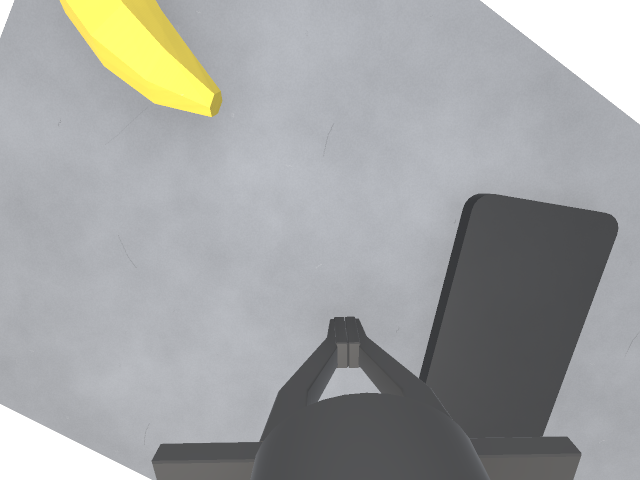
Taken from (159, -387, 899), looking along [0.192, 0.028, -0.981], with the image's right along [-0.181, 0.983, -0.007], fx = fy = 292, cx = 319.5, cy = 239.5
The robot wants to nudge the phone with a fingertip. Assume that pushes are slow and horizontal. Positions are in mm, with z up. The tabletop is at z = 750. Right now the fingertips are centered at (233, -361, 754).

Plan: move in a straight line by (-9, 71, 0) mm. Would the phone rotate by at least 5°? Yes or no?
No

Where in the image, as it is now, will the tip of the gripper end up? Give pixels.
(476, 334)

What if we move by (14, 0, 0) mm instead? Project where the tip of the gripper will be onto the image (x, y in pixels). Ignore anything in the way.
(339, 351)
